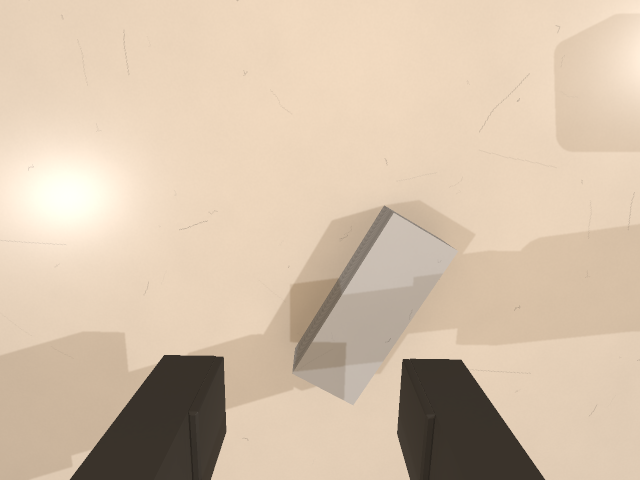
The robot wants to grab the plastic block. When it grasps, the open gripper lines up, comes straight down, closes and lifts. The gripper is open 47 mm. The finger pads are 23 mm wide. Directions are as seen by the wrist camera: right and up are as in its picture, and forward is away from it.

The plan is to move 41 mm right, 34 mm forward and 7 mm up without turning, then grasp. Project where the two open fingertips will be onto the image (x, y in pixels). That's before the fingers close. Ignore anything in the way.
(363, 336) and (494, 338)

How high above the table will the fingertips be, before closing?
10 mm

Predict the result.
A finger hits the plastic block on the way in.

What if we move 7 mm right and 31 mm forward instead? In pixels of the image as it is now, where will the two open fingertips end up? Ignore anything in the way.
(266, 358) and (400, 360)
